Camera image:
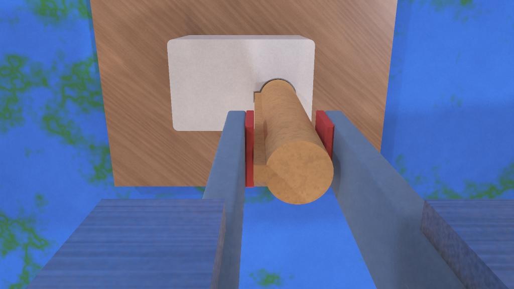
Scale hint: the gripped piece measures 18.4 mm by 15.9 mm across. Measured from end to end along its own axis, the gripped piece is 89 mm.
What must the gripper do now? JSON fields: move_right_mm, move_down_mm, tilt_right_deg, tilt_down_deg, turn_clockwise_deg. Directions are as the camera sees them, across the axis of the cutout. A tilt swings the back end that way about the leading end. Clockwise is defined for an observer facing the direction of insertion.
{"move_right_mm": 0.0, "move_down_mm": 0.2, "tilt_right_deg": 0, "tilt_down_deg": 0, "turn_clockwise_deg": 0}
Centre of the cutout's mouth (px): [277, 96]
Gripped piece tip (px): [277, 97]
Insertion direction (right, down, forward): [0.00, -0.32, 0.95]
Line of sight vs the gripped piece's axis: 12 deg
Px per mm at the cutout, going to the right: 2.2
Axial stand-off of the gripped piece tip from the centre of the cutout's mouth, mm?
Unclear when looking along the axis: probably 0 to 5 mm. A side view would settle it.
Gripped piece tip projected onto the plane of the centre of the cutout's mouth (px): [277, 96]
